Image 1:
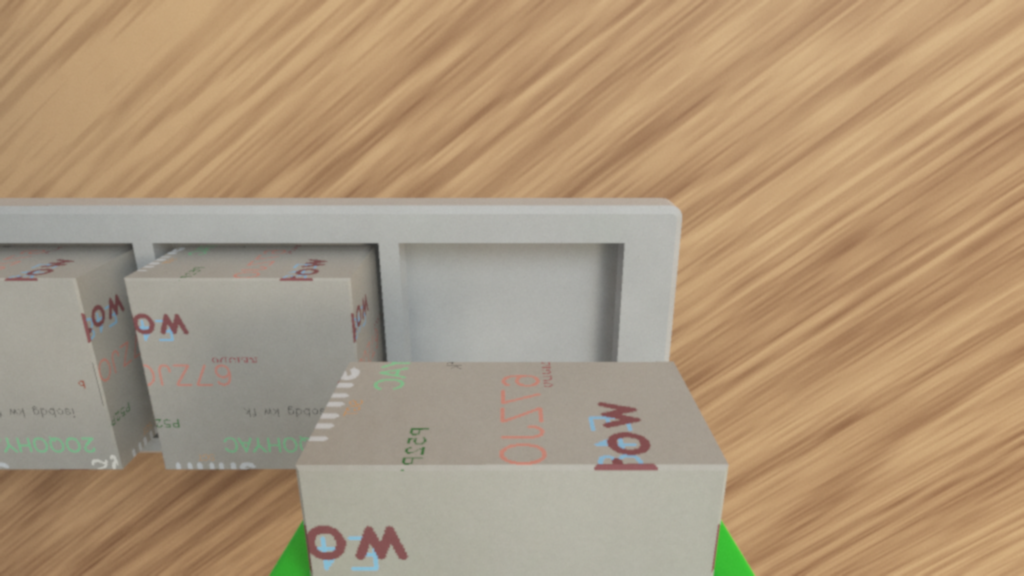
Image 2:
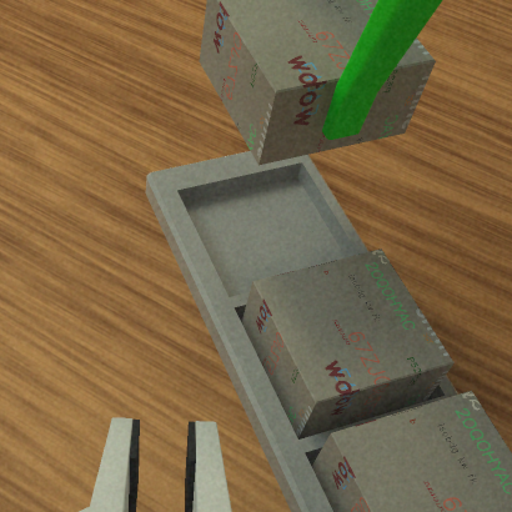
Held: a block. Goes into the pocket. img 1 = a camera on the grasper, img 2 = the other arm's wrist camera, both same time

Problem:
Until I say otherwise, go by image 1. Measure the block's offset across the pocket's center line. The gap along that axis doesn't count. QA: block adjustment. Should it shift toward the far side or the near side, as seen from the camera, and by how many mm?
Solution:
Far side, 1.6 mm
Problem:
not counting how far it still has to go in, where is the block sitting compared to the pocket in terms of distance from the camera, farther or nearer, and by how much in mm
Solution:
nearer, 1.6 mm
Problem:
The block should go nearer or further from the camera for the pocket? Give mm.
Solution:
Further, 1.6 mm.
